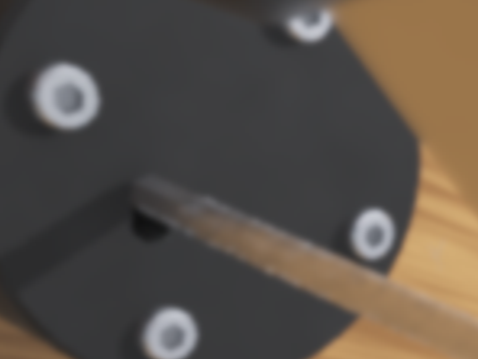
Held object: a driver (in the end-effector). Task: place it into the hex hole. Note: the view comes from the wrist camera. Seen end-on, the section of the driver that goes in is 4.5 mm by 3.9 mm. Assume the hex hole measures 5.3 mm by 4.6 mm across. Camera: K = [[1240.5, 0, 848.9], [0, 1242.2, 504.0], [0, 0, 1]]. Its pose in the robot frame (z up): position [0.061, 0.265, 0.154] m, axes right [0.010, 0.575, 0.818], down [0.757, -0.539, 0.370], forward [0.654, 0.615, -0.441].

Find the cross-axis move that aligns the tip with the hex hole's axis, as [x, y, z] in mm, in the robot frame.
[4.1, -0.4, 0.0]

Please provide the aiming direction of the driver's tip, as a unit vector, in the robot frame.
[0.00, 0.00, -1.00]

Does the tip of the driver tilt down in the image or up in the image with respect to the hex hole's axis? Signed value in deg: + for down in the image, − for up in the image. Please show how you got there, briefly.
Tip at (147, 193)
50 mm back along its center line: (433, 323)
If it were straight, that would be at (433, 323)
The difference has a component of 0.0 px down in the image
At about 10.07 px/mm, that's 0.0 / 10.07 = 0.0 mm
Its back end leans asin(0.0 / 50) = 0° that way
Answer: 0

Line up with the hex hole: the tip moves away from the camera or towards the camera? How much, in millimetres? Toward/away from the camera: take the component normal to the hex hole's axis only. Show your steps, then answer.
Tip at (147, 193), hex hole at (151, 223)
Gap along the axis ≈ 1.3 mm
Pushed straight in, it lands at (141, 190)
Its miss has a component of 23.5 px towards the camera
Scale that way ≈ 8.37 px/mm
Offset = 23.5 / 8.37 = 2.8 mm
Answer: 2.8 mm away

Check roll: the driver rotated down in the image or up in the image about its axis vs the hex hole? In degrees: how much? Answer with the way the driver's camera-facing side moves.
0 degrees

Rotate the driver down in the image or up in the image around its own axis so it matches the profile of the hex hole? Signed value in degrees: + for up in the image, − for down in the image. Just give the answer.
0

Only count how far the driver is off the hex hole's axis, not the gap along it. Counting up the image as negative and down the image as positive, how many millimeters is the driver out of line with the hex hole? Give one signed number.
-3.0 mm

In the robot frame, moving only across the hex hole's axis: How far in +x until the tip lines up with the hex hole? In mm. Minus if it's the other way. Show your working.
Move down in the image ≈ 3.0 mm, along [0.67, -0.74, 0.00]
Move away from the camera ≈ 2.8 mm, along [0.74, 0.67, 0.00]
x: 3.0 × 0.67 + 2.8 × 0.74 = 4.1 mm
Answer: 4.1
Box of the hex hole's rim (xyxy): [131, 202, 171, 243]
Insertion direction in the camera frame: [-0.82, -0.37, 0.44]
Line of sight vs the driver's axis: 32 degrees
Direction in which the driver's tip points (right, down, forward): [-0.82, -0.37, 0.44]
